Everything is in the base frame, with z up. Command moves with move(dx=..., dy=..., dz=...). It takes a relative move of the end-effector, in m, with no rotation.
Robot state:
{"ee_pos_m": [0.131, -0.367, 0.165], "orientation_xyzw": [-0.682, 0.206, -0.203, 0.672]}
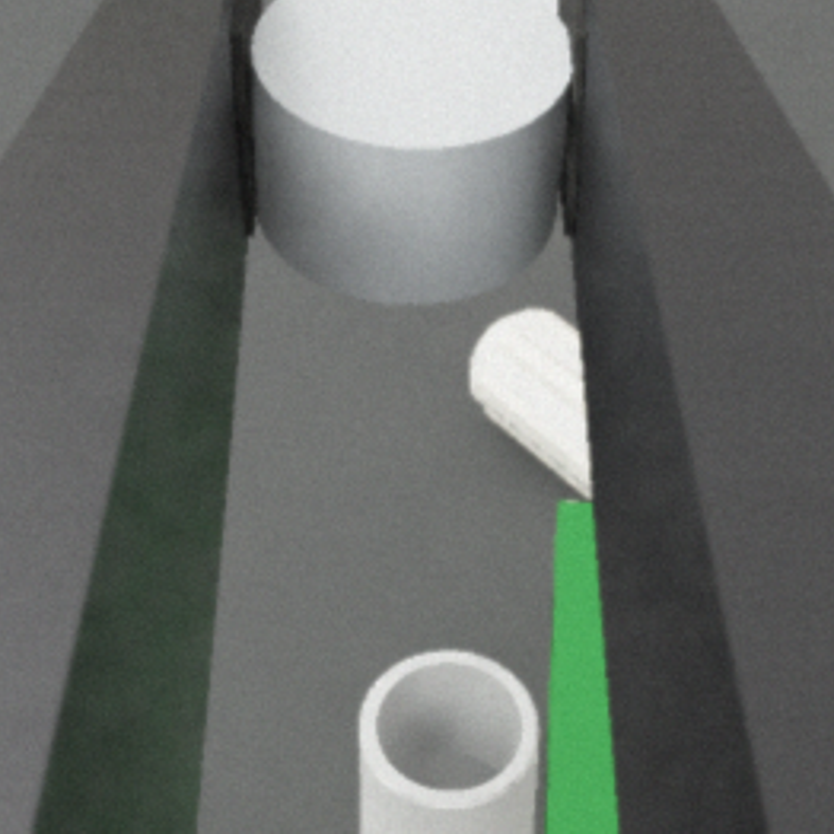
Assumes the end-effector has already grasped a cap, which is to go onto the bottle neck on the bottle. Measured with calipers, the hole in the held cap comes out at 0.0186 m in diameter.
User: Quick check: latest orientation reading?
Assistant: [-0.682, 0.206, -0.203, 0.672]

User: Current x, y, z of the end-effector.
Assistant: [0.131, -0.367, 0.165]

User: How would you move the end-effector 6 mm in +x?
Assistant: move(dx=0.006, dy=0.000, dz=0.000)

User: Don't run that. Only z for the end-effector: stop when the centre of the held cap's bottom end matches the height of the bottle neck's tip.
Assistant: move(dx=0.000, dy=0.000, dz=-0.064)
